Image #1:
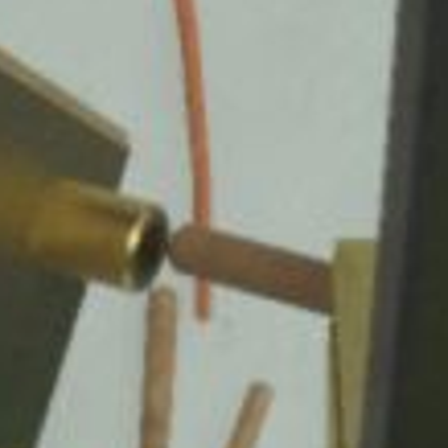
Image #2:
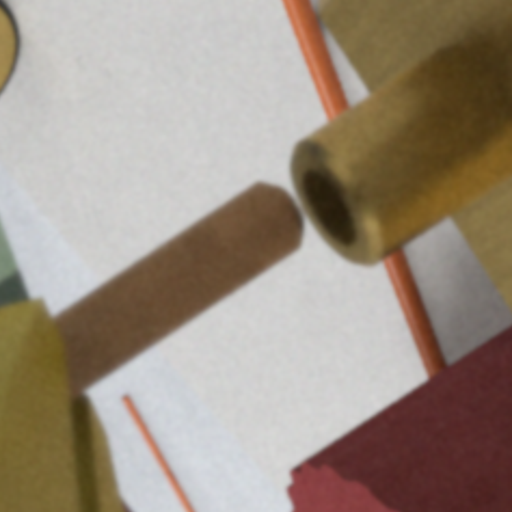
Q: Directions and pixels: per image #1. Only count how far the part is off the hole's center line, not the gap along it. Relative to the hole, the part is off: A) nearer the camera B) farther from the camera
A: B
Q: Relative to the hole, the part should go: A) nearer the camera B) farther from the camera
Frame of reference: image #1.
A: A
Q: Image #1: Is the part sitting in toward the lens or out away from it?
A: out
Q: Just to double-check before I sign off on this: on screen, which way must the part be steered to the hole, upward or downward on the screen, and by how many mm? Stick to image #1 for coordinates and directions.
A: Downward, 1 mm
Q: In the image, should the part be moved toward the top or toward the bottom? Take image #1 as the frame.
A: Bottom
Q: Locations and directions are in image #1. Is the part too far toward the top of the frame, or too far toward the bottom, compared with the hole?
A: Too far toward the top
